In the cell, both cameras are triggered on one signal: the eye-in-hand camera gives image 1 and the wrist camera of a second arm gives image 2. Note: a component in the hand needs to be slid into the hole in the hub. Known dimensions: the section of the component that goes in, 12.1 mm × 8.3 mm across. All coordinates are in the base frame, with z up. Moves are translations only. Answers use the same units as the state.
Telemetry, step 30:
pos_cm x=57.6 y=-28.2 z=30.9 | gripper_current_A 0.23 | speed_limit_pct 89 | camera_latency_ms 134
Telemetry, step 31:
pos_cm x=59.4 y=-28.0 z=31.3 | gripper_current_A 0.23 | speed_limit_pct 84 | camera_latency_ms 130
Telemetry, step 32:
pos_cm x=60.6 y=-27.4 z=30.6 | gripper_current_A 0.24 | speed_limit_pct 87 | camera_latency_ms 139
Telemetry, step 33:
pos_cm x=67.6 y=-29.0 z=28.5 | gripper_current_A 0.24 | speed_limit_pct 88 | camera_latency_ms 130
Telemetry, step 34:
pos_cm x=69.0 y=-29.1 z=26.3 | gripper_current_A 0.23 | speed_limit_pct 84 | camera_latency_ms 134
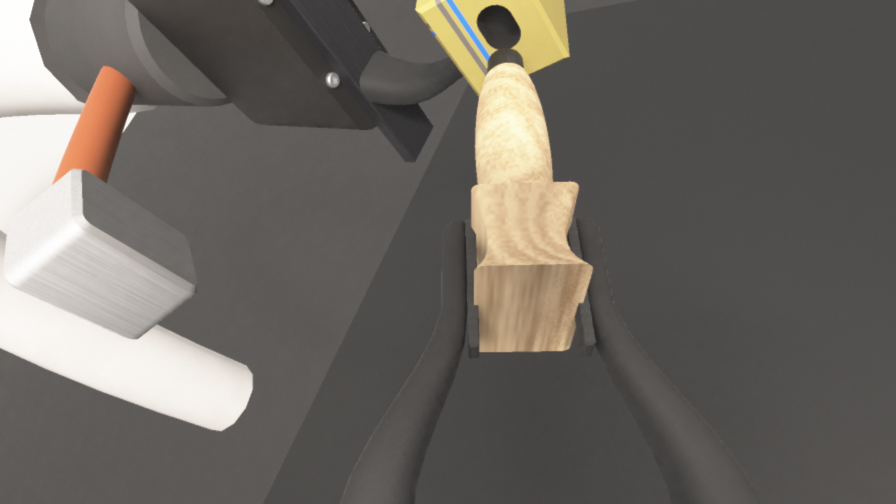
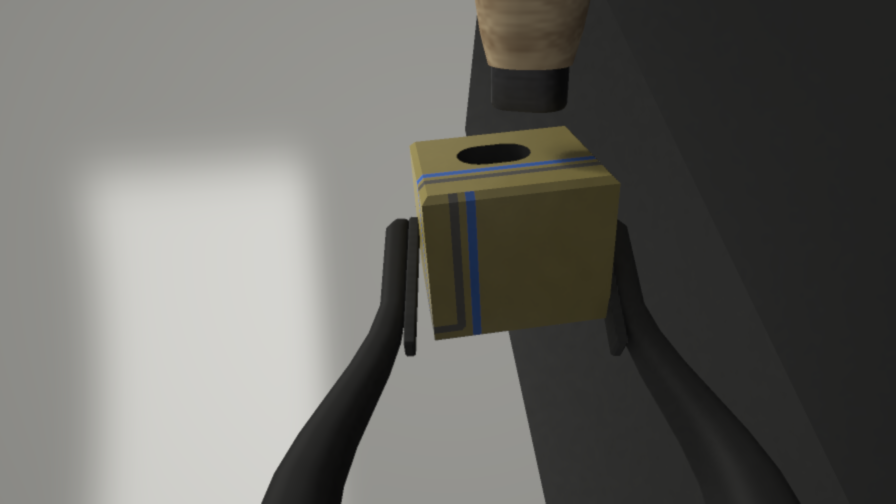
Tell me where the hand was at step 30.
x=57.6 y=-28.2 z=30.9

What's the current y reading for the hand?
-29.1 cm

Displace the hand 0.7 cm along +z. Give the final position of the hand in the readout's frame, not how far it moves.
x=69.0 y=-29.1 z=27.0
